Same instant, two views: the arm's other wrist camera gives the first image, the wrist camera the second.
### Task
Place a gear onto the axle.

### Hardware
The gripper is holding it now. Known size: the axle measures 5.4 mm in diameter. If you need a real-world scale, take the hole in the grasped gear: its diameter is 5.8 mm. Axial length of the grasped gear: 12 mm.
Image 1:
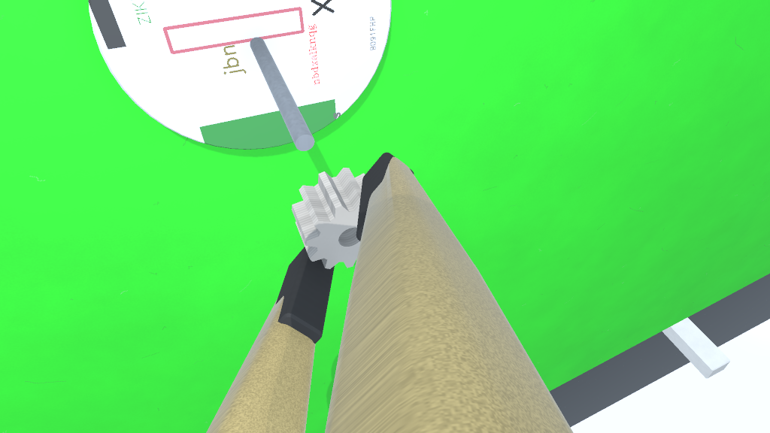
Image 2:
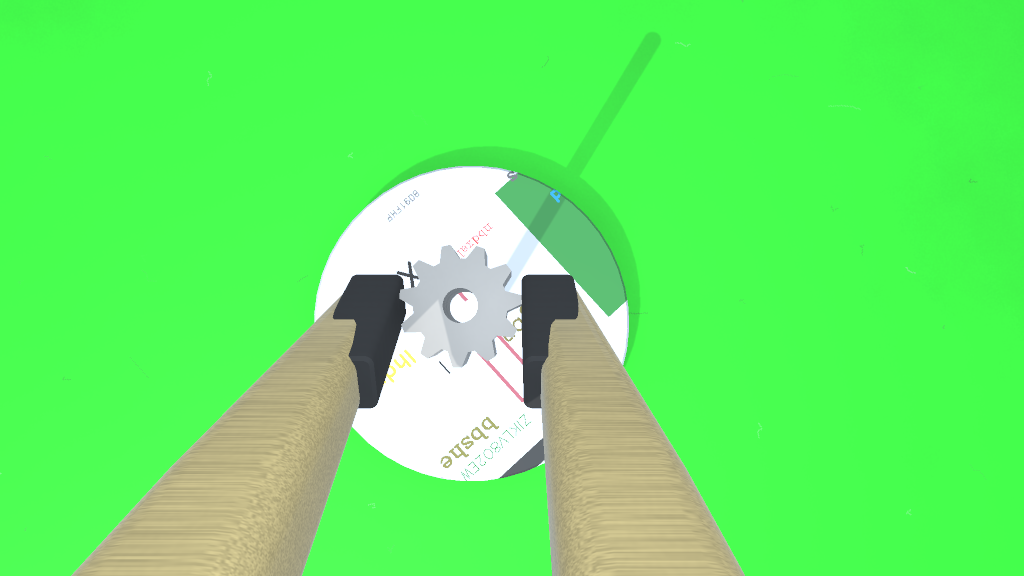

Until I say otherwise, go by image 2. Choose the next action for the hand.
It's lined up and straight, so guide it straight on.
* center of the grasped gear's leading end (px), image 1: [333, 202]
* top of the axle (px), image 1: [305, 142]
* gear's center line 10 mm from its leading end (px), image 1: [348, 231]
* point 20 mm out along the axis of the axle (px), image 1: [326, 188]
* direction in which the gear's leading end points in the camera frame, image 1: [-0.38, -0.65, 0.65]
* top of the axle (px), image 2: [474, 309]
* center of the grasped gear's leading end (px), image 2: [465, 307]
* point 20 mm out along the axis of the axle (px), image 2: [468, 307]
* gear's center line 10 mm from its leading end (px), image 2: [461, 305]
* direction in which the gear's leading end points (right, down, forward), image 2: [0.00, 0.06, 1.00]
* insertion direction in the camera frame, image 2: [0.00, 0.05, 1.00]
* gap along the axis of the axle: 25.8 mm
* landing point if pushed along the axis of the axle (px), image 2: [474, 310]
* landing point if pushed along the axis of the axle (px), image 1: [304, 142]
